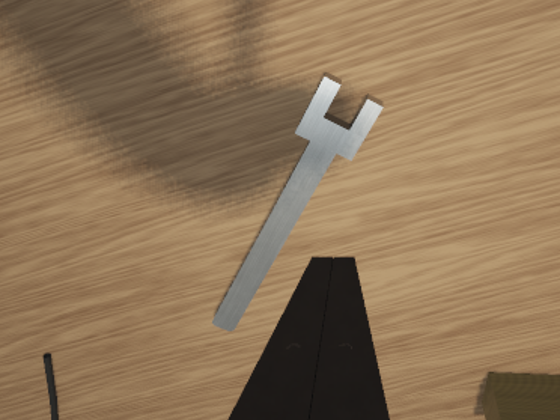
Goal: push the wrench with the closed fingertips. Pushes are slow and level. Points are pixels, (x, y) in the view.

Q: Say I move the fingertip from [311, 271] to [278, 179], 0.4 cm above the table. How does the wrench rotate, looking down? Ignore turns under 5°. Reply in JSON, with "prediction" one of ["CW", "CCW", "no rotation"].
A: {"prediction": "no rotation"}
